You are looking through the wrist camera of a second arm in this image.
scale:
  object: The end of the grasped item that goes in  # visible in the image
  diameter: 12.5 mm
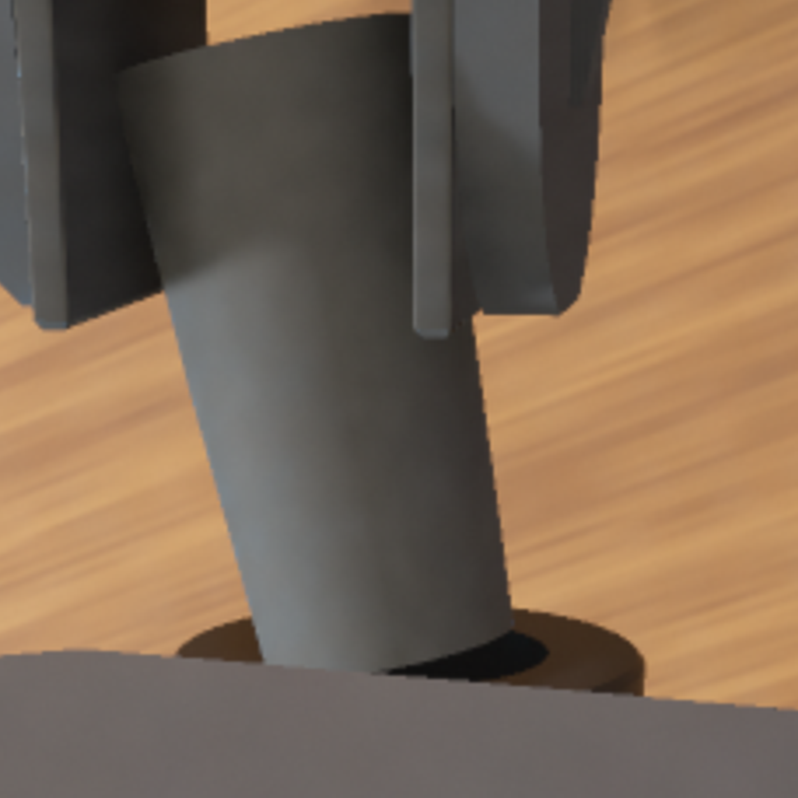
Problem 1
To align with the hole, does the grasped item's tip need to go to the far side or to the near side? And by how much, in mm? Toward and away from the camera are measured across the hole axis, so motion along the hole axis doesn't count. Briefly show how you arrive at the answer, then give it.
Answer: Tip at (390, 648), hole at (407, 651)
Gap along the axis ≈ 1.3 mm
Pushed straight in, it lands at (390, 677)
Its miss has a component of 26.2 px to the near side
Scale that way ≈ 5.29 px/mm
Offset = 26.2 / 5.29 = 5.0 mm
So: Far side, 5.0 mm
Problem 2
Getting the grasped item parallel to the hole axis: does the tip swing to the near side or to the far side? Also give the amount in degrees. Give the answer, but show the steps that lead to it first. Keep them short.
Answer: If it were straight, the grasped item would be seen about 77° from end-on
It's seen about 81° from end-on
Its rear end leans 81 - 77 = 4° to the far side, so its tip points to the near side
So: Far side, 4°
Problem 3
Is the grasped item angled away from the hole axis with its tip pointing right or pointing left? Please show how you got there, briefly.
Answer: Tip at (390, 648)
20 mm back along its center line: (295, 181)
If it were straight, that would be at (387, 172)
The difference has a component of 93.1 px left
At about 24.06 px/mm, that's 93.1 / 24.06 = 3.9 mm
Its rear end leans asin(3.9 / 20) = 11° that way, so its tip points right
So: Right
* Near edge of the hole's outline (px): (408, 686)
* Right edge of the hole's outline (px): (548, 650)
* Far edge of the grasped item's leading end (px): (392, 629)
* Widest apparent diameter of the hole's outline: 282 px
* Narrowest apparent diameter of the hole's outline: 66 px
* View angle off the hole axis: 77°
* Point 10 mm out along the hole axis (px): (406, 432)
